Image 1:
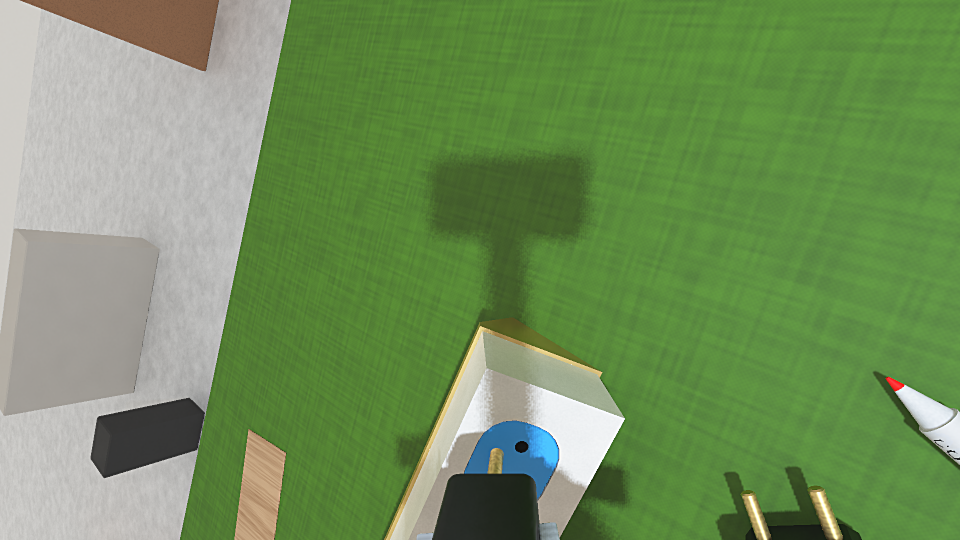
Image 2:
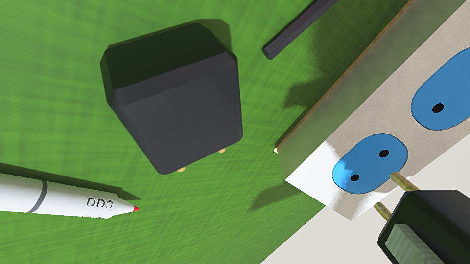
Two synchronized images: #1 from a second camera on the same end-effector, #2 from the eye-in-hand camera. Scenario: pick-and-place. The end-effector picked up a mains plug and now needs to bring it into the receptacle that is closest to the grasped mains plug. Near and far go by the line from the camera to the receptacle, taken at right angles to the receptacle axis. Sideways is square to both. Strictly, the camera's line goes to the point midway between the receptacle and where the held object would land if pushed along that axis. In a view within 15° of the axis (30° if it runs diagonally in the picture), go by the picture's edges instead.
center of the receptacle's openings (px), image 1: (510, 468)
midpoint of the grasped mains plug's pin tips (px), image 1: (500, 478)
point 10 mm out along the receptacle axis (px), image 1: (514, 489)
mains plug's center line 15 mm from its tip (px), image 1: (496, 513)
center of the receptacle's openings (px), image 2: (368, 166)
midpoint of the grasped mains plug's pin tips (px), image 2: (385, 190)
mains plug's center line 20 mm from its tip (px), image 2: (421, 224)
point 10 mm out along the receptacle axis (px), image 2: (379, 178)
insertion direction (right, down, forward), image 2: [0.04, -0.43, 0.90]
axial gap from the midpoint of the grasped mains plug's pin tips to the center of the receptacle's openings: 11.2 mm
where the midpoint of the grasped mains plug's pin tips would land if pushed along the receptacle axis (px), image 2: (372, 176)
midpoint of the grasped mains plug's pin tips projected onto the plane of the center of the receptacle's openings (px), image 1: (497, 455)

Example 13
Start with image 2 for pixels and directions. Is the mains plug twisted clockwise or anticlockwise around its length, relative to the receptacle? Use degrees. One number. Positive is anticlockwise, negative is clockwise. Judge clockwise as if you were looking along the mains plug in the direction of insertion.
+29

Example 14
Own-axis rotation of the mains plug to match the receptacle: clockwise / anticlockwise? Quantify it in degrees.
clockwise, 29 degrees

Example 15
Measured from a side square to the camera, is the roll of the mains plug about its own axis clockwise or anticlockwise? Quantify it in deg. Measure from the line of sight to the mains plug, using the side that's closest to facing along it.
anticlockwise, 36 degrees

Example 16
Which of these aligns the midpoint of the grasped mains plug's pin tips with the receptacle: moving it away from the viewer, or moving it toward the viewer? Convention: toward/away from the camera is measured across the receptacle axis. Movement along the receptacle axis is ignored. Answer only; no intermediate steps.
toward

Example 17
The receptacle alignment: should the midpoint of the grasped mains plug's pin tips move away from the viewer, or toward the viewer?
toward

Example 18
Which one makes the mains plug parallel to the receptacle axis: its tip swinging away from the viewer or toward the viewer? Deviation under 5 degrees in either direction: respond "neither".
away

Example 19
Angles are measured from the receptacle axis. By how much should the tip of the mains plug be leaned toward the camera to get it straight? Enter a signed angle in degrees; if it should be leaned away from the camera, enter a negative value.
-7°

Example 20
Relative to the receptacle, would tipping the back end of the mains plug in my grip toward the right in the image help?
No

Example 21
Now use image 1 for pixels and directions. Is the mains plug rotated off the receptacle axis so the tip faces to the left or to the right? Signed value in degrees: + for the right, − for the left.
+9

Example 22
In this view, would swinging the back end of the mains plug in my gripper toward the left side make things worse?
Yes
